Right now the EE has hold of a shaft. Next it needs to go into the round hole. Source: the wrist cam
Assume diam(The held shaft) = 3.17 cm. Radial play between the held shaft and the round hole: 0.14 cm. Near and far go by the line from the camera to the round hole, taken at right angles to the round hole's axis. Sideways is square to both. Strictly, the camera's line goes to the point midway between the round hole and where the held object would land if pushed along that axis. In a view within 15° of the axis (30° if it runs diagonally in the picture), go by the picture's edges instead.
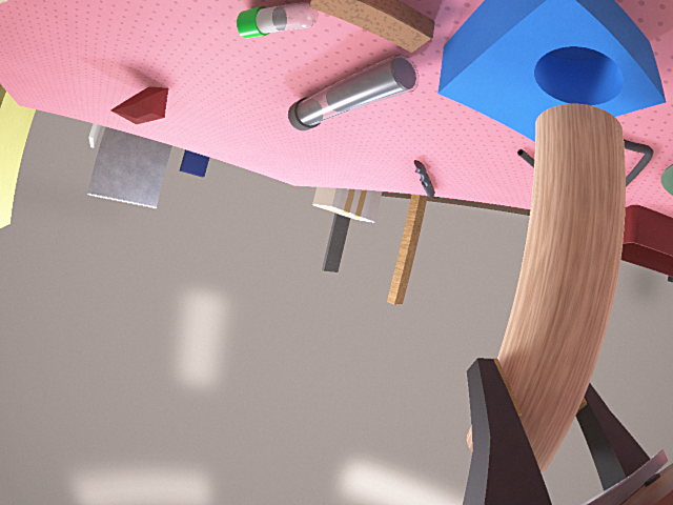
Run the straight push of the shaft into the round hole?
Not yet. Shift the shaft 1 mm right. Then guide it straight in.
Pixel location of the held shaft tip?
(579, 130)
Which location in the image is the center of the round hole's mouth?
(579, 79)
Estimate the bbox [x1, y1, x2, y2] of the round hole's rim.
[534, 46, 623, 105]
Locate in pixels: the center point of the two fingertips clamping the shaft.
(527, 364)
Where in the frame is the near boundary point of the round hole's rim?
(574, 46)
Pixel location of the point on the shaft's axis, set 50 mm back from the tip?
(567, 283)
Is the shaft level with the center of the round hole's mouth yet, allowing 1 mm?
No
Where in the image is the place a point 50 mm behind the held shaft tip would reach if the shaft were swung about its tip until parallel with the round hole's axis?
(564, 283)
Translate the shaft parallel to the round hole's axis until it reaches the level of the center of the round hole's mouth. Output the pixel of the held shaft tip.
(575, 80)
